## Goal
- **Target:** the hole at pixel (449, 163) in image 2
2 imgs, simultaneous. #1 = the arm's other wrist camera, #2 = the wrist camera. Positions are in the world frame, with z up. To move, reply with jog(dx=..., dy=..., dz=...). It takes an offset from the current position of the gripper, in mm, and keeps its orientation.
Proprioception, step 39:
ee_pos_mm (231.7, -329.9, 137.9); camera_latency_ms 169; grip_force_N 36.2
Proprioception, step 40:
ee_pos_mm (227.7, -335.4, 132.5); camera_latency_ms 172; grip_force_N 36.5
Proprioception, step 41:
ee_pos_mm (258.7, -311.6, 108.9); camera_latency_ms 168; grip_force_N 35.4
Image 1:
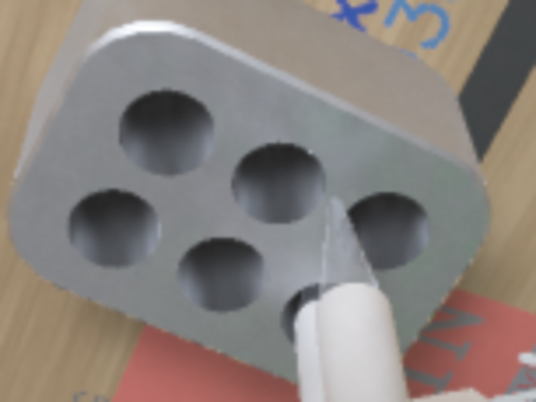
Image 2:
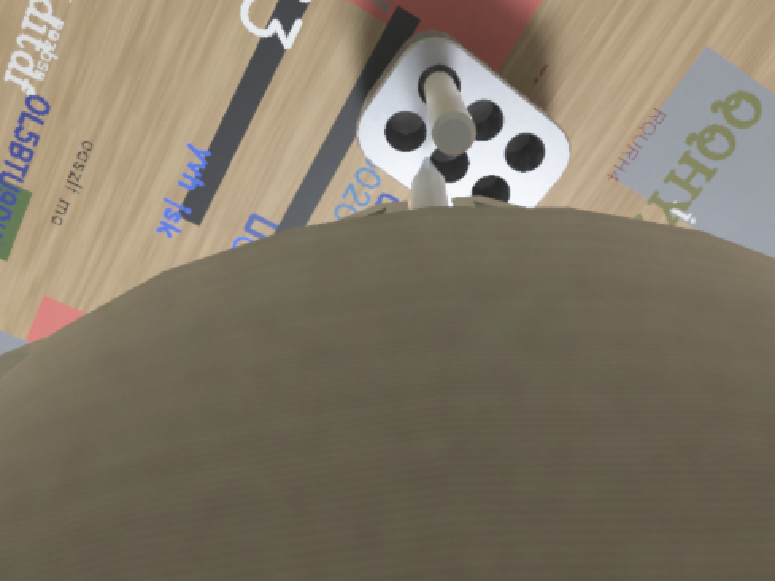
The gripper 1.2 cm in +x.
jog(dx=12.0, dy=0.0, dz=0.0)
